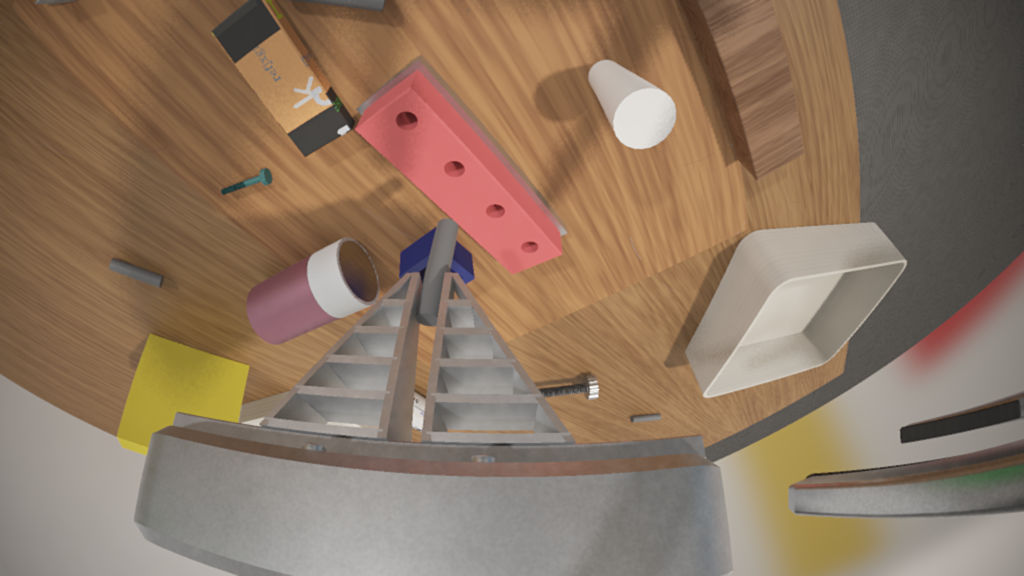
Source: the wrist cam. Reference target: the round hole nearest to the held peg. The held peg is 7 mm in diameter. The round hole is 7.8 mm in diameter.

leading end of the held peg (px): [448, 226]
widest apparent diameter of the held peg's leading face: 22 px
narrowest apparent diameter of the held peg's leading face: 14 px
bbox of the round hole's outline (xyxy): [443, 160, 464, 177]
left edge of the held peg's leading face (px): [437, 224]
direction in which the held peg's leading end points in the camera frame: [0.07, -0.82, 0.57]
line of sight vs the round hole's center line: 38°
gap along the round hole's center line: 29.2 mm
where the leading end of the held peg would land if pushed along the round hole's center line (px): [456, 169]
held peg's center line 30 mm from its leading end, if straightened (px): [438, 303]

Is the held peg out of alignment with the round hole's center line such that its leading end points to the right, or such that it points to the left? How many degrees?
right, 4°

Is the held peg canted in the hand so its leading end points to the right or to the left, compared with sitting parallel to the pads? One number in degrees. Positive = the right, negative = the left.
4

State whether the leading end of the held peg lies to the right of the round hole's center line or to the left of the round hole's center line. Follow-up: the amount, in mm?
right, 0.7 mm

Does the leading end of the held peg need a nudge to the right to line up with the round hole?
no

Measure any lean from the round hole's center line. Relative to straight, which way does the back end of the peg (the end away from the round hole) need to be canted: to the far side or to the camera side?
Camera side

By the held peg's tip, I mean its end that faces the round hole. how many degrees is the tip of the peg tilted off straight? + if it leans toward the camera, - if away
+2°

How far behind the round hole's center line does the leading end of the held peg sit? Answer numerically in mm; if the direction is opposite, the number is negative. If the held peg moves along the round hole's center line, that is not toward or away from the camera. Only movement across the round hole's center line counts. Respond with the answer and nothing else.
0.3
